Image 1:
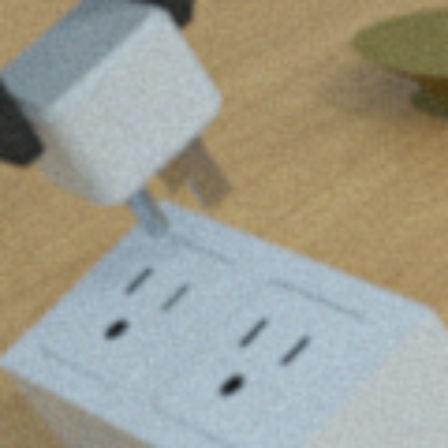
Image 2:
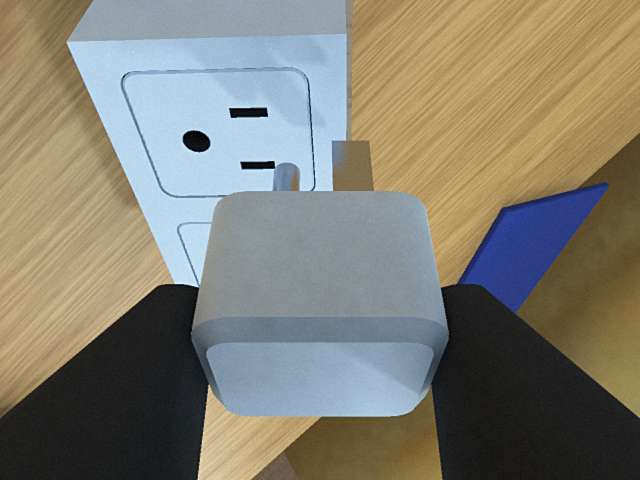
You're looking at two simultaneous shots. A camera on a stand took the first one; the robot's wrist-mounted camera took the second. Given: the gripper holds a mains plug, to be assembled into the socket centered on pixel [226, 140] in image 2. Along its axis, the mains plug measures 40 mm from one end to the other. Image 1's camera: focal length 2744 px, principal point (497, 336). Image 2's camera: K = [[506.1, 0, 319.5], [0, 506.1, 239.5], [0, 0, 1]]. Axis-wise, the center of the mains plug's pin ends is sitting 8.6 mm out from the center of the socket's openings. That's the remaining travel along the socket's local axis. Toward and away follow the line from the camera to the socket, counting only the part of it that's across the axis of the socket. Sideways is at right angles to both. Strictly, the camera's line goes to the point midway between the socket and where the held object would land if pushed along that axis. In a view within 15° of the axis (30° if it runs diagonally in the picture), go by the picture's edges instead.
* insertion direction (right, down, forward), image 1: [0.43, 0.67, 0.60]
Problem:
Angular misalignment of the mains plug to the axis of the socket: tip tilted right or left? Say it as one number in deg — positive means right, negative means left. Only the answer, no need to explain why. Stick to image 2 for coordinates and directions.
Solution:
-1
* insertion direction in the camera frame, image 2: [0.02, -0.77, 0.64]
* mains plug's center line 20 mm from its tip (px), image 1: (128, 131)
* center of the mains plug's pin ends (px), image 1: (182, 210)
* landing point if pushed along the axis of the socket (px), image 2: (320, 140)
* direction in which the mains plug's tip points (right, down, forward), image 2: [0.00, -0.77, 0.64]
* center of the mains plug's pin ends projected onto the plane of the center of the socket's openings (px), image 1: (205, 242)
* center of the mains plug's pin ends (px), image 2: (320, 170)
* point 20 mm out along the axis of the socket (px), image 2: (210, 218)
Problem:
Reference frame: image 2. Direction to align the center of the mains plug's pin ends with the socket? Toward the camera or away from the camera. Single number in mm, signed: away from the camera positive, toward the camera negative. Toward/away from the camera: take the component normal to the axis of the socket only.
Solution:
3.3
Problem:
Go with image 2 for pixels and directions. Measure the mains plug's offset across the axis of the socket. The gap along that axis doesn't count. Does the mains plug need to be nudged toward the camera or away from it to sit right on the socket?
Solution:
Away from it
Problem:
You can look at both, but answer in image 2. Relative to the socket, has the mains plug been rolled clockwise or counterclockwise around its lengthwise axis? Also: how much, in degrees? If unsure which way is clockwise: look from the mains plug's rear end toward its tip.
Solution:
clockwise, 2°
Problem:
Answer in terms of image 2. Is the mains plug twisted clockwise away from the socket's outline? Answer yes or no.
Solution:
Yes
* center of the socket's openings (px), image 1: (138, 307)
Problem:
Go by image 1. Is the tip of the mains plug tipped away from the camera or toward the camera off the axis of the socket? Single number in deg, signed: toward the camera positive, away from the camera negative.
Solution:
0
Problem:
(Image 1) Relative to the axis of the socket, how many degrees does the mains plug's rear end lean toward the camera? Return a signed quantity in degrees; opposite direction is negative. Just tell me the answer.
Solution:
0
